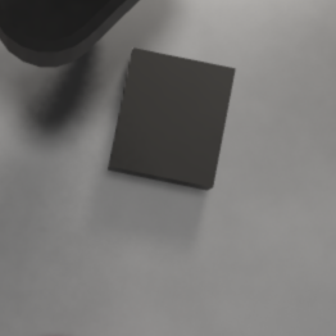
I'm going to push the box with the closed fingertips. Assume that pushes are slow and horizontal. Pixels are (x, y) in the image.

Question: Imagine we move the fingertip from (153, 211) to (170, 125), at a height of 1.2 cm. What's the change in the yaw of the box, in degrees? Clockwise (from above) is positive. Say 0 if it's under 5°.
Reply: 0
